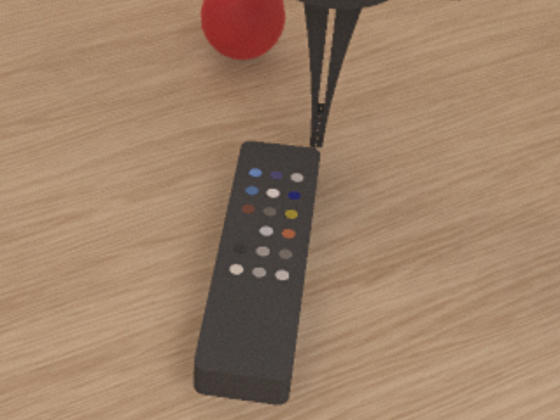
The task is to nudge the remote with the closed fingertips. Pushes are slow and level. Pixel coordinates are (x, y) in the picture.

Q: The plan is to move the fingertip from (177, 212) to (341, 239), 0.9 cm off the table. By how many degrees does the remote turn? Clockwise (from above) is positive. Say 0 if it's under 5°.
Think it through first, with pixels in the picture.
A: In the picture, it goes mostly right.
The center of mass is at (262, 259).
The push's line passes above the center of mass.
Pushing right, above the center of mass, turns it clockwise.
Answer: 39
